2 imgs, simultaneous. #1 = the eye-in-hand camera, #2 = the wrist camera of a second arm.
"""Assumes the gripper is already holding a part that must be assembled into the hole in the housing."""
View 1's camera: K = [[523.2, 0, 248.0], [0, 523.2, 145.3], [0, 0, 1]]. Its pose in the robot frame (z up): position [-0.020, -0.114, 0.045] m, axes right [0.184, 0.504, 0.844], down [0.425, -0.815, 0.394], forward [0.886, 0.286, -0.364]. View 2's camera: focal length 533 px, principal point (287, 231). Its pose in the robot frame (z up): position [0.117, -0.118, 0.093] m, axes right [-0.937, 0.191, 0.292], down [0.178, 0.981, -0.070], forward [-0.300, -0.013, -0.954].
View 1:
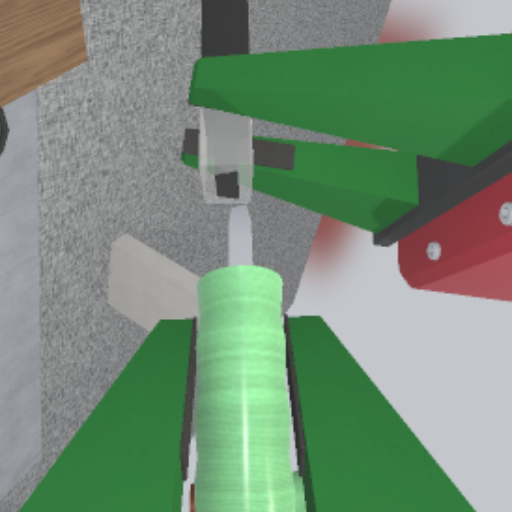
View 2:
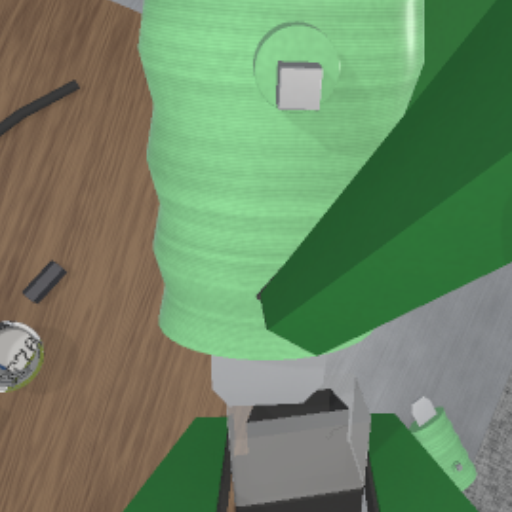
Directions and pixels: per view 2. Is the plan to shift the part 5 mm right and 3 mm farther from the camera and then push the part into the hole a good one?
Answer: No. Tilt the part's tail end 4 degrees left, pivoting on its leading end. Turn it 3 degrees counterclockwise, as seen from its tail end. Then make that move, and slide it straight in.
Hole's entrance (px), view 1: (227, 186)
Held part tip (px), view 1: (237, 214)
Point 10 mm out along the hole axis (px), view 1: (227, 226)
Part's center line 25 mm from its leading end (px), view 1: (240, 321)
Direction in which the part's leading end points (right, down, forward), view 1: [-0.03, -0.87, 0.49]
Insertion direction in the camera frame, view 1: [-0.03, -0.90, 0.44]
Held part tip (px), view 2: (265, 397)
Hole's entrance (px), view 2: (296, 404)
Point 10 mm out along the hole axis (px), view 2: (296, 363)
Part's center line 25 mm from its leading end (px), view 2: (272, 275)
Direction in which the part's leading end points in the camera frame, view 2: [-0.06, 0.87, 0.49]
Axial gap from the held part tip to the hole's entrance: 5 mm
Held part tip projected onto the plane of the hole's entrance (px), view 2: (266, 418)
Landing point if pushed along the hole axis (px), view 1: (237, 194)
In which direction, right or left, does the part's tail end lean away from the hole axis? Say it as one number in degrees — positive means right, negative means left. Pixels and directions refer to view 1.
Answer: 0
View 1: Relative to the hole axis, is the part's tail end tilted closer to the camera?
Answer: Yes
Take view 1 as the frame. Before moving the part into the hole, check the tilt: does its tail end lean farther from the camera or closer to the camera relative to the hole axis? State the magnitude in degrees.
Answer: 4 degrees closer
